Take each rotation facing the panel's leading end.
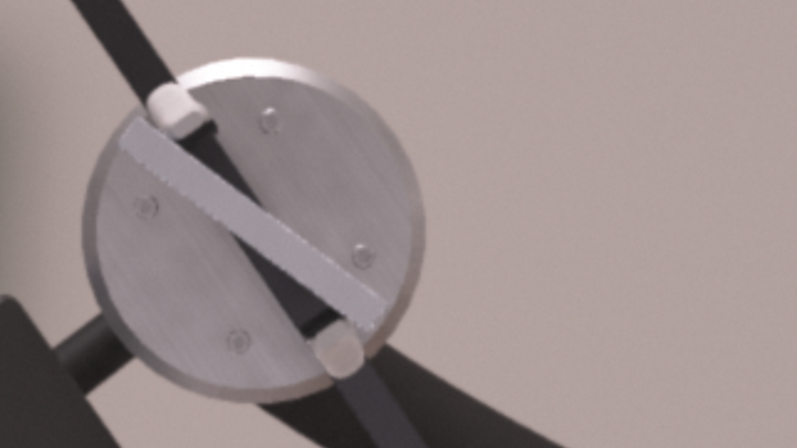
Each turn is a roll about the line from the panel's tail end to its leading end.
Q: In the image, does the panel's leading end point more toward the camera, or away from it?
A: toward
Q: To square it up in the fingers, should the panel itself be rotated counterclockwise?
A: no
